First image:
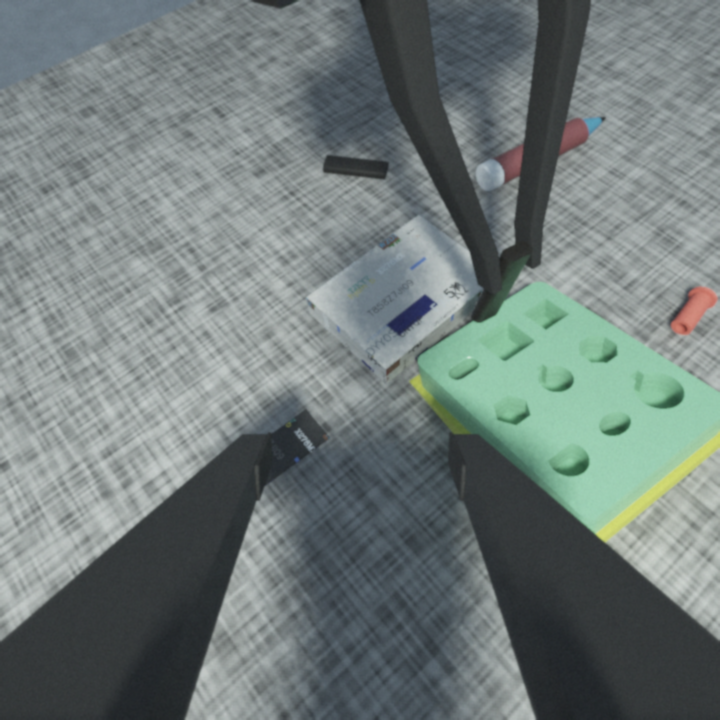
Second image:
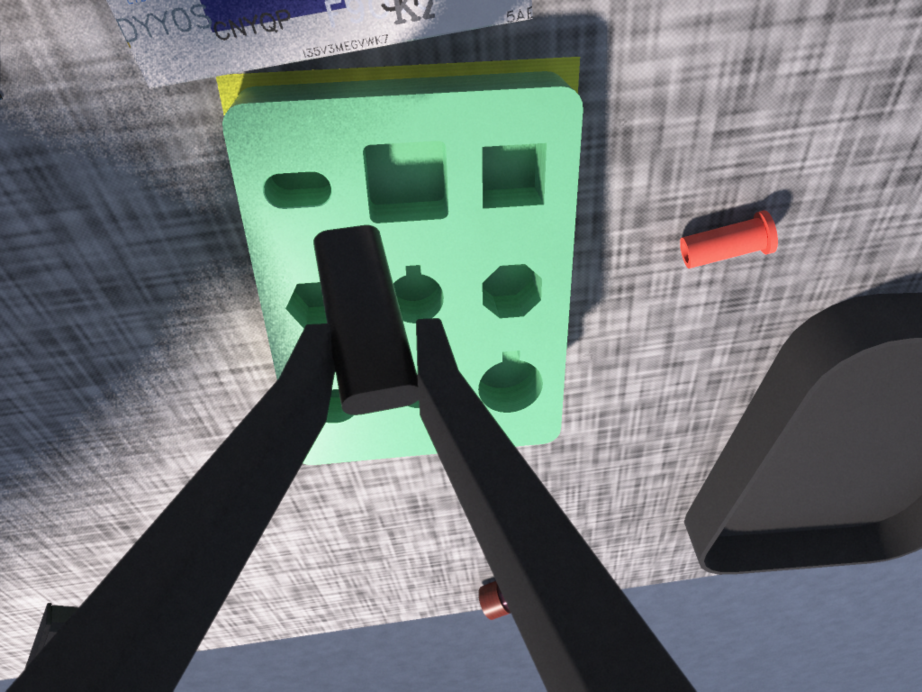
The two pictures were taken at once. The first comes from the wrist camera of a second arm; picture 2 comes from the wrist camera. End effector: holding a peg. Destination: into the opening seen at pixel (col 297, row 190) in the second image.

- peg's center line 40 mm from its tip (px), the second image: (382, 400)
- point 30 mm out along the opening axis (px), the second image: (283, 243)
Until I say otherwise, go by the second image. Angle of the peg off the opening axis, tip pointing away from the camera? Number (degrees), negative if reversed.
-16
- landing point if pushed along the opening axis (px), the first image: (485, 355)
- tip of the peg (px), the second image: (347, 239)
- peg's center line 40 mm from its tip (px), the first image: (517, 251)
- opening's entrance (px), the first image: (463, 368)
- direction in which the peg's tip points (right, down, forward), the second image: [-0.25, -0.77, 0.59]
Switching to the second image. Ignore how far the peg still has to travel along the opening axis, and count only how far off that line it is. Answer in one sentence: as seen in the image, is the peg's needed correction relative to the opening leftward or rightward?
Its needed correction is leftward.
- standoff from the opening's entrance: 27.5 mm
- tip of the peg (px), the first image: (484, 313)
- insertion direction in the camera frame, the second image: [-0.10, -0.54, 0.83]
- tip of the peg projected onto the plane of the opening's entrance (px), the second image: (351, 191)
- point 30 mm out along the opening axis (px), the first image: (460, 322)
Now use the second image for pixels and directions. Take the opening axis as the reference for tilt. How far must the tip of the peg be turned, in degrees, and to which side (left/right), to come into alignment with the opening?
13 degrees, right
